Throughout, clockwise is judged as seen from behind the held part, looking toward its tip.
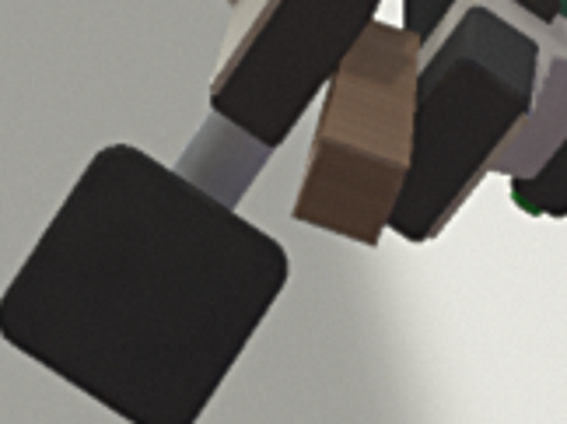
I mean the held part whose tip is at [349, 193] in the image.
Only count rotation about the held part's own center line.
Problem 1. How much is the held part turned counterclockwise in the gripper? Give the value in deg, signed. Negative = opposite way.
-14.3
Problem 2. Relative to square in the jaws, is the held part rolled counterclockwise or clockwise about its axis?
Clockwise
